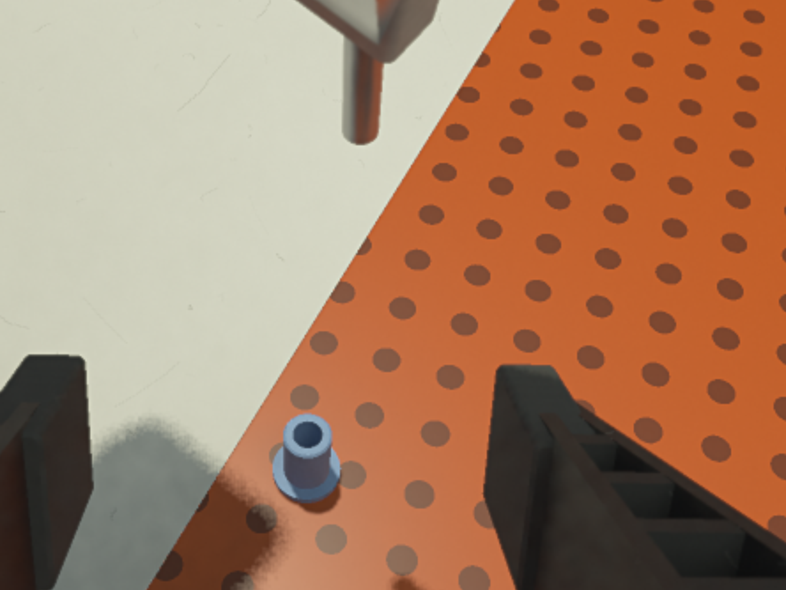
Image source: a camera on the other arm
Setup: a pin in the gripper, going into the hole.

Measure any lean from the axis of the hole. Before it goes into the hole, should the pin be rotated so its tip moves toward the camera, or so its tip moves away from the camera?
It should be rotated so its tip moves toward the camera.
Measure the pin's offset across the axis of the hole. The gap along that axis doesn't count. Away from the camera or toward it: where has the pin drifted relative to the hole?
Away from it
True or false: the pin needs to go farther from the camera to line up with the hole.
False
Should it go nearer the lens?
Yes
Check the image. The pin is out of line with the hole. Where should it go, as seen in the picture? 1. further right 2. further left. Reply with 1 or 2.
2
